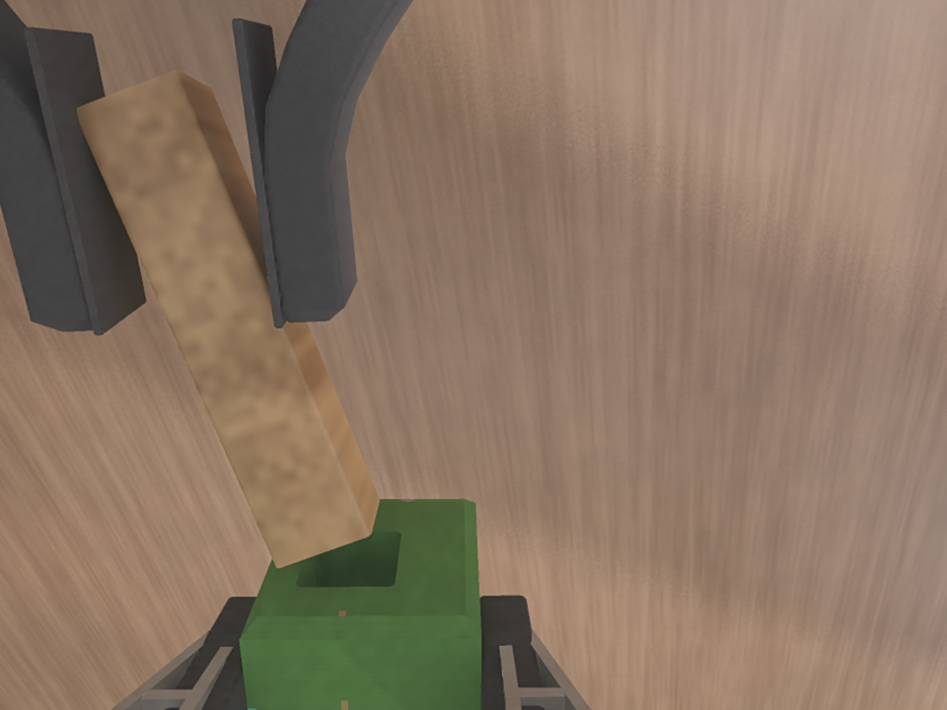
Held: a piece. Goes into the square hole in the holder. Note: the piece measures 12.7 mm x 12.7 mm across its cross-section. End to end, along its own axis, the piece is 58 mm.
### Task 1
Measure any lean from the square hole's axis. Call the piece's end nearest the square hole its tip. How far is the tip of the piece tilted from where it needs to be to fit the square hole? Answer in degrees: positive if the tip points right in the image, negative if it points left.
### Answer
+18°

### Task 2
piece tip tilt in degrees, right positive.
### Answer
18

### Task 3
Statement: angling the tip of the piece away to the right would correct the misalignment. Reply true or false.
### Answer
false

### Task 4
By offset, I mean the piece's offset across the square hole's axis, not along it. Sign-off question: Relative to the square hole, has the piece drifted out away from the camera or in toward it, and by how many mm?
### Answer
In toward the camera, 2.4 mm

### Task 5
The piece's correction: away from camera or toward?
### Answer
Away from the camera.

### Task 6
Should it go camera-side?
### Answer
No.

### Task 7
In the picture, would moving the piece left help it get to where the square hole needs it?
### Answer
No

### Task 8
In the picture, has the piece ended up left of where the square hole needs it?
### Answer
Yes

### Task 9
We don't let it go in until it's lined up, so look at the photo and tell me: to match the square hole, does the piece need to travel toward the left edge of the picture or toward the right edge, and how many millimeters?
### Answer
Toward the right edge, 2.5 mm

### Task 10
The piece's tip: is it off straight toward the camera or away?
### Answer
Toward, by 12°.

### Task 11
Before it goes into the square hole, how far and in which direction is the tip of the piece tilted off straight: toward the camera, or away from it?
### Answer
12° toward the camera

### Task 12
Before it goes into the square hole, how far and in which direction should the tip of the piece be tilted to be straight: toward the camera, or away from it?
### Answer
12° away from the camera

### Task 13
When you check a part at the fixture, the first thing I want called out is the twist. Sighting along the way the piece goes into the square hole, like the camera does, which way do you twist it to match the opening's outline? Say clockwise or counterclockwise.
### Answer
clockwise
